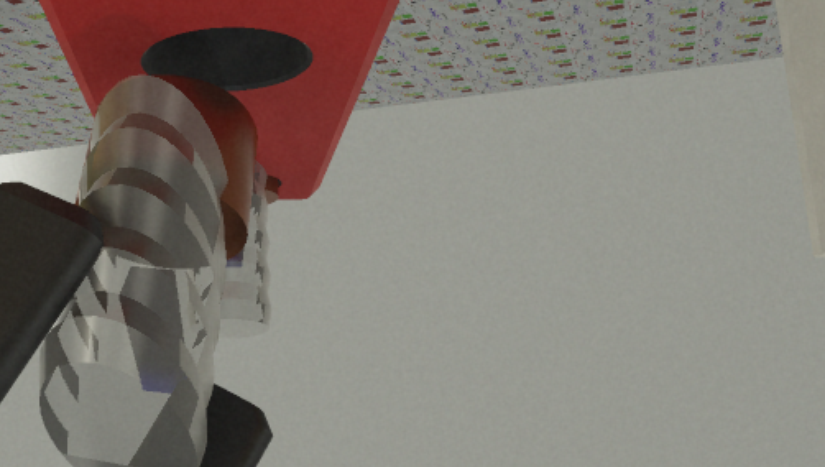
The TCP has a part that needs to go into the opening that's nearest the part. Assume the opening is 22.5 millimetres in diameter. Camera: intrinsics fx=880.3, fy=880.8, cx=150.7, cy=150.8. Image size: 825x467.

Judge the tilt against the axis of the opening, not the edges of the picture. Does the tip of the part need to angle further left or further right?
Further left

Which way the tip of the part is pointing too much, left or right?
It points too much to the right.

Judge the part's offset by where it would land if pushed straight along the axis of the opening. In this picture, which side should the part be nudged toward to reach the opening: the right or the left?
It should be nudged toward the right.

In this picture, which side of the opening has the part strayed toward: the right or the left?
It has strayed toward the left.

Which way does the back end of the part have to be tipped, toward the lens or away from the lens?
Away from the lens
